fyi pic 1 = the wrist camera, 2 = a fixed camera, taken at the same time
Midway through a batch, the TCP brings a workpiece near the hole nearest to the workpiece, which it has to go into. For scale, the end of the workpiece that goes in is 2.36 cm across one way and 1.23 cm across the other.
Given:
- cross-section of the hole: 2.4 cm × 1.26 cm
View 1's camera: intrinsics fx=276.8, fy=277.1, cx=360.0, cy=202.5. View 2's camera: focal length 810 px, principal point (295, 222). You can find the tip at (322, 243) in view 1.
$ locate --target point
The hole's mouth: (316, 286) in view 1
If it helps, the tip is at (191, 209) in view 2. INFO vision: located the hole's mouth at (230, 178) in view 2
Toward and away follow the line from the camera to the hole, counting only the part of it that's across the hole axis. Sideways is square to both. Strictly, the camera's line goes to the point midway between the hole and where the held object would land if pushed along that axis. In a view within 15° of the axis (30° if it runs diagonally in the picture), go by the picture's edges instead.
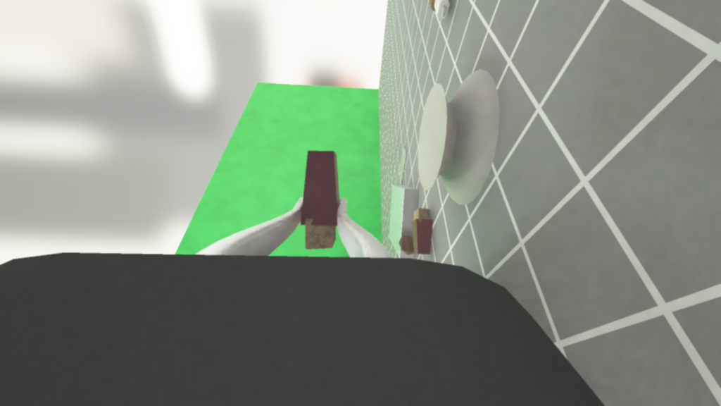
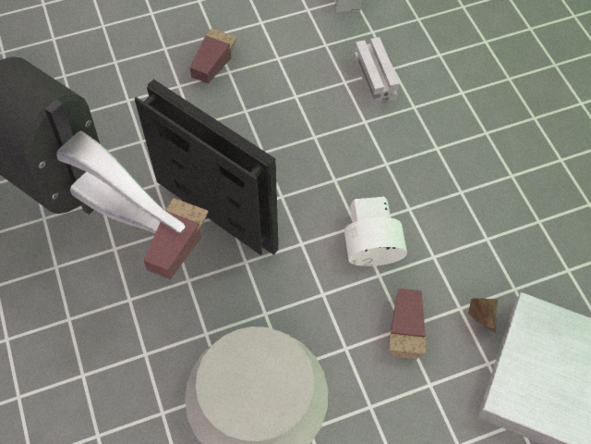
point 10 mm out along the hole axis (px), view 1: (316, 271)
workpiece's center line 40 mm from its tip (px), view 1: (322, 162)
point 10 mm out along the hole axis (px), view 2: (220, 189)
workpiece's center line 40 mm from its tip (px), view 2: (161, 263)
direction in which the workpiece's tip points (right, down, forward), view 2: [0.39, -0.79, 0.48]
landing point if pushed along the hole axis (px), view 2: (224, 176)
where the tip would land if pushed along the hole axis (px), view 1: (321, 293)
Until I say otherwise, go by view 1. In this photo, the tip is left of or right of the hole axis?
right
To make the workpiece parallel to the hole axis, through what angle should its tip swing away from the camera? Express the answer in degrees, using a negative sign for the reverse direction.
15
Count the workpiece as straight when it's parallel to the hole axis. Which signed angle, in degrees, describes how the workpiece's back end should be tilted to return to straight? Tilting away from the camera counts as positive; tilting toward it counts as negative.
-15°
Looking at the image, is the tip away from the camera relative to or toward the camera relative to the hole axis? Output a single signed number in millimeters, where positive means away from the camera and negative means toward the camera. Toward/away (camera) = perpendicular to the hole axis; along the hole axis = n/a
-6.2
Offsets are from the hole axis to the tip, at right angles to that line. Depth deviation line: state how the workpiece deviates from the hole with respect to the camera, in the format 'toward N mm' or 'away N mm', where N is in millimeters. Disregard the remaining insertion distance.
toward 6.2 mm
